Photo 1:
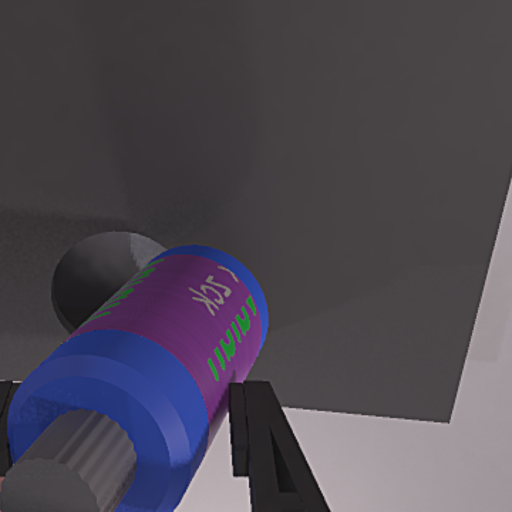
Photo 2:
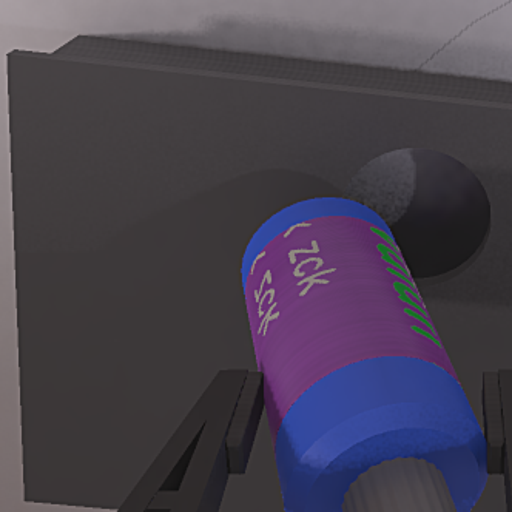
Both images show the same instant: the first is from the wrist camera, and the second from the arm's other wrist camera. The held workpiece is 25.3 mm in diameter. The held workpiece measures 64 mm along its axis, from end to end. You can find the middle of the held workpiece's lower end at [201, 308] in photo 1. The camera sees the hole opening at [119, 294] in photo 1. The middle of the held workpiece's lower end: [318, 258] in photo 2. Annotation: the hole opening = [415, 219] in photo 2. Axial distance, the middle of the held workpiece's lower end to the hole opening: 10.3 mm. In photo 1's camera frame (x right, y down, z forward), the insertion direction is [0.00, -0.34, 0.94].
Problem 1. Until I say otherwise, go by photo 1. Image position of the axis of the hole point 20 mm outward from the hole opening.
[110, 349]
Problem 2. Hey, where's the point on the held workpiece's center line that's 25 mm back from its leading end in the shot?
[158, 366]
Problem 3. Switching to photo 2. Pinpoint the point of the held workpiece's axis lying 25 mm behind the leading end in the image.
[348, 353]
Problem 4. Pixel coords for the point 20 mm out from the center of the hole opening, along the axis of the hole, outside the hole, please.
[412, 273]
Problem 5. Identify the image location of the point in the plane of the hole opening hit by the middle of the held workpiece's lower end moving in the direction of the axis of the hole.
[325, 231]
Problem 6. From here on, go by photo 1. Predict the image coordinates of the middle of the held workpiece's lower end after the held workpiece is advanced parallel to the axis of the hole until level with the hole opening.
[201, 282]
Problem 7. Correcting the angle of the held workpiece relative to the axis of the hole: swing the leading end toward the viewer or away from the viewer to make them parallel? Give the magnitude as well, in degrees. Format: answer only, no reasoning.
6° toward
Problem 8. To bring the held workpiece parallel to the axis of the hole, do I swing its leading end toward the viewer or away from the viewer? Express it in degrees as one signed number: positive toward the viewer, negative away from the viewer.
6
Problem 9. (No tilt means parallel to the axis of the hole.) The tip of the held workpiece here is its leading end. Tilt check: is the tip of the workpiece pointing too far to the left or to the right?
right
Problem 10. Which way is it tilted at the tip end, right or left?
right
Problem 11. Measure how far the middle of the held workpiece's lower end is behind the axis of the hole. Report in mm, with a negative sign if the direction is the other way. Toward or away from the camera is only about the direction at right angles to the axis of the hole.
-4
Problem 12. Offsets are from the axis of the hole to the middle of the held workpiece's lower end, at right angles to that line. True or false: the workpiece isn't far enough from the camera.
True
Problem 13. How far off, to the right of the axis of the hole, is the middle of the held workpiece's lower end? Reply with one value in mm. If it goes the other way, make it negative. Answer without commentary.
16
